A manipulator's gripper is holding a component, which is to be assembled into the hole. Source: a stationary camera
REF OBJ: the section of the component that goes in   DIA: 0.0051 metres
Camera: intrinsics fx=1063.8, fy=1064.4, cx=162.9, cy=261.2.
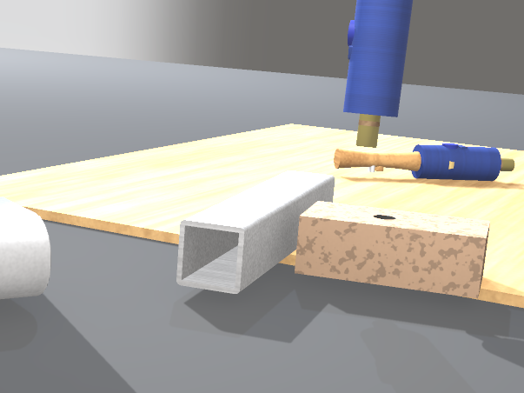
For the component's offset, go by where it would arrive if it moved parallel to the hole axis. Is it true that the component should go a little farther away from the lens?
No

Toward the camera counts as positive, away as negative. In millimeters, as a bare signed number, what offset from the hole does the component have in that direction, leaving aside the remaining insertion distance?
-6
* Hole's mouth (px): [384, 217]
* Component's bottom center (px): [366, 146]
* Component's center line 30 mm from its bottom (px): [382, 21]
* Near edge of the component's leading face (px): [366, 147]
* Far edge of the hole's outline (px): [384, 215]
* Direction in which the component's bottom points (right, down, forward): [-0.10, 0.98, 0.16]

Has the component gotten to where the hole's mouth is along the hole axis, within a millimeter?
No
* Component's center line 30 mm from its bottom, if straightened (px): [379, 21]
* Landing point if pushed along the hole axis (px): [359, 210]
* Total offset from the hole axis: 9 mm
